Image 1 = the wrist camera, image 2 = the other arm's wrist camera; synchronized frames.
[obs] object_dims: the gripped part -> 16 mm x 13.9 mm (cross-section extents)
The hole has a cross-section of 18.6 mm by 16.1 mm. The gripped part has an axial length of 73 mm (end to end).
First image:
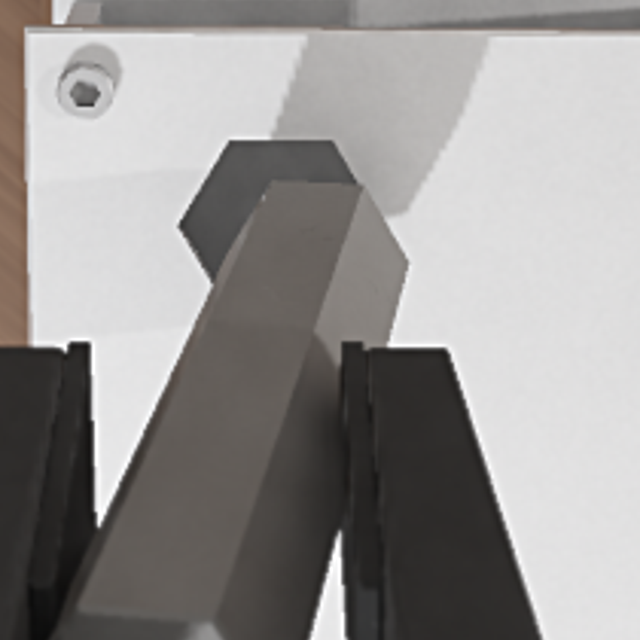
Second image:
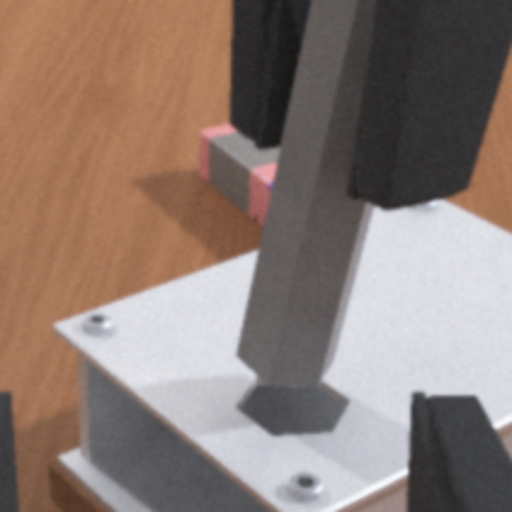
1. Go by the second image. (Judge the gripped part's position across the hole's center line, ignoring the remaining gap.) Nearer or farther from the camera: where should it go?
nearer
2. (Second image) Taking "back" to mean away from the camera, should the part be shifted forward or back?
forward
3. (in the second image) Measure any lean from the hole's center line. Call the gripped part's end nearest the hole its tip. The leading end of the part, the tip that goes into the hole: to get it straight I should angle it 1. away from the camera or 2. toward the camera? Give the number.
2
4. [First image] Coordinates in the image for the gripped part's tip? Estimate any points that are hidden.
[318, 256]
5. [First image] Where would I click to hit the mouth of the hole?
[280, 226]
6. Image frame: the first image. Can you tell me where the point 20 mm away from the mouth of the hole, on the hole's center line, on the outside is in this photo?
[281, 299]
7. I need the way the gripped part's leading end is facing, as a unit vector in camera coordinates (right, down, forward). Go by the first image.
[0.19, -0.28, 0.94]
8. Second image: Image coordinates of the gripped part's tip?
[284, 359]
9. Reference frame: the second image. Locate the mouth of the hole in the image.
[293, 403]
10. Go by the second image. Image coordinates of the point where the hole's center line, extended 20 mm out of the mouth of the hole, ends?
[298, 294]
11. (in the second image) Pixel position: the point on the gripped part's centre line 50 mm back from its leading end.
[352, 77]
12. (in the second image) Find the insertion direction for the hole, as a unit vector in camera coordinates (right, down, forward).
[-0.01, 0.89, 0.46]
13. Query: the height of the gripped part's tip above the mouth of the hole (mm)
6.2 mm
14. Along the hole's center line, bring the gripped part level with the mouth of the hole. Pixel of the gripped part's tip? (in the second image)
[283, 392]
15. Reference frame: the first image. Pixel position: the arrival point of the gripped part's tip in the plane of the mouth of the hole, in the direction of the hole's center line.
[317, 234]
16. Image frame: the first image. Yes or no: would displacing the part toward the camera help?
Yes
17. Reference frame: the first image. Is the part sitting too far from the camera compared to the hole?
Yes
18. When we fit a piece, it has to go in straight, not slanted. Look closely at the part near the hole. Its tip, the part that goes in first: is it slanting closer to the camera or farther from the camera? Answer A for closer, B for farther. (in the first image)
A
